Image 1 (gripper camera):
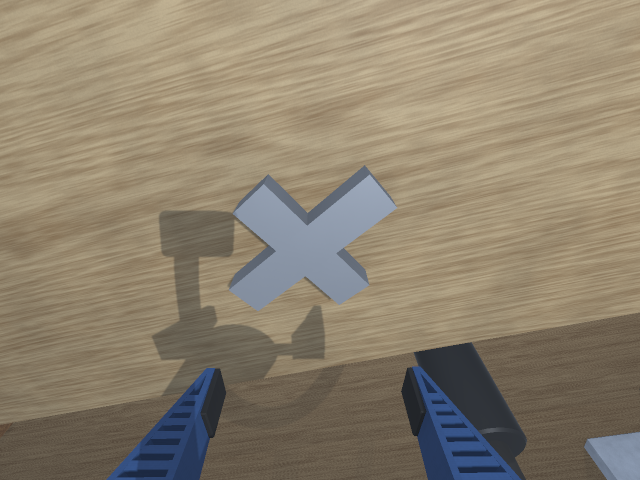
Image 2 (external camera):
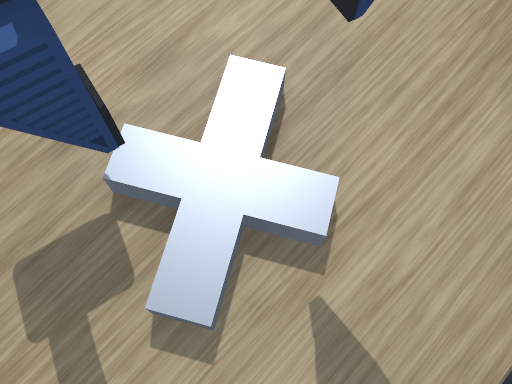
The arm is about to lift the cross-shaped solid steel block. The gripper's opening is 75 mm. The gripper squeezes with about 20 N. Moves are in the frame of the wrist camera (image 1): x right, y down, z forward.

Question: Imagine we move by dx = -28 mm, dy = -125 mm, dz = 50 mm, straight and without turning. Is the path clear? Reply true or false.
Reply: true

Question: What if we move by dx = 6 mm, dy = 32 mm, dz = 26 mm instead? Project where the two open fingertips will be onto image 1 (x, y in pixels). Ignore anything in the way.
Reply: (252, 418) and (400, 417)

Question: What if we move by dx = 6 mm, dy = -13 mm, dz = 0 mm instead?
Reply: (237, 349) and (417, 348)
